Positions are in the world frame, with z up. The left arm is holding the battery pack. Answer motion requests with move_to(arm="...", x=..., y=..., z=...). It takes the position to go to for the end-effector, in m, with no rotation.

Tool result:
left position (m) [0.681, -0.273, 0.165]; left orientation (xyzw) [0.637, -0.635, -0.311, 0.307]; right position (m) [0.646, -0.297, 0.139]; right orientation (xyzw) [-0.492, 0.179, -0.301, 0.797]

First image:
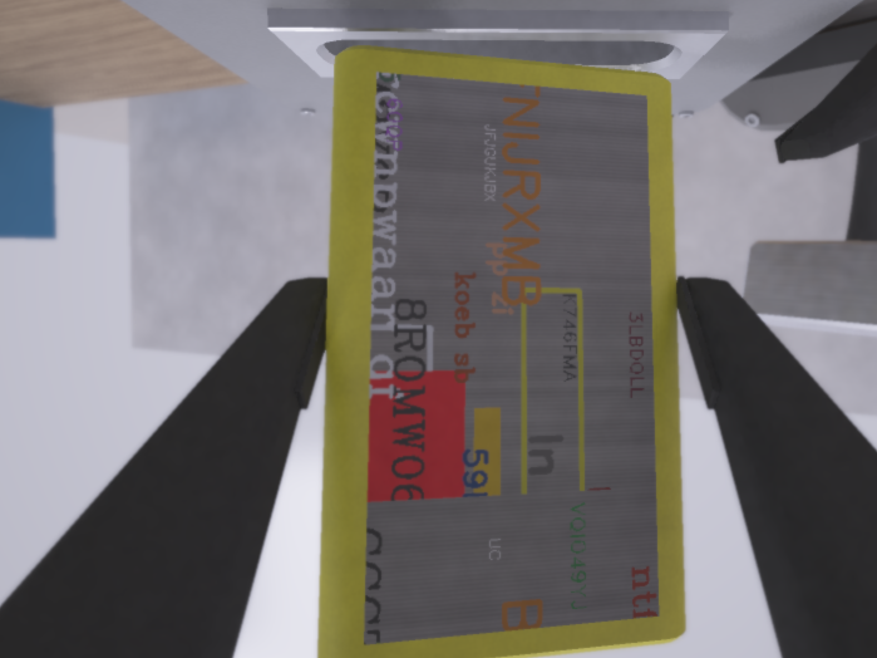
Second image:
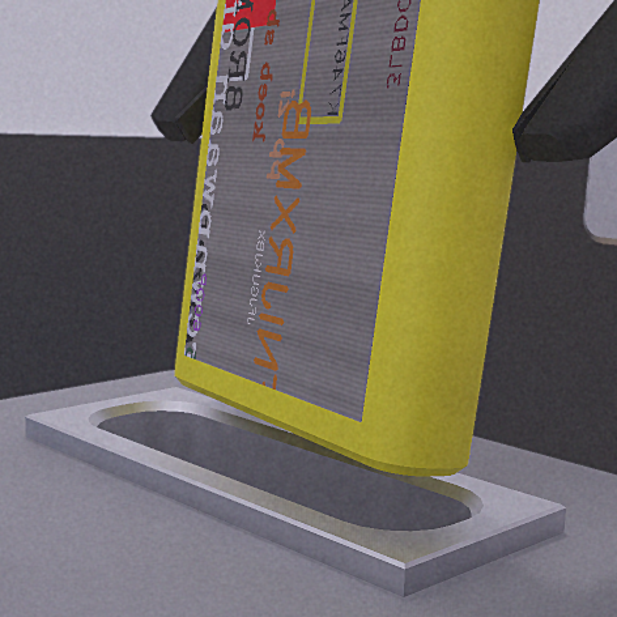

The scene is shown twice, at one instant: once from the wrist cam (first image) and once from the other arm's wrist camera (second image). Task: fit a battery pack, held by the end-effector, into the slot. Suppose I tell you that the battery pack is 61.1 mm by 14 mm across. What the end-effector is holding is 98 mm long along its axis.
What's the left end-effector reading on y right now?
-0.273 m
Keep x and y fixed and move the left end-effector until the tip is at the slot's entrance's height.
move_to(arm="left", x=0.681, y=-0.273, z=0.161)
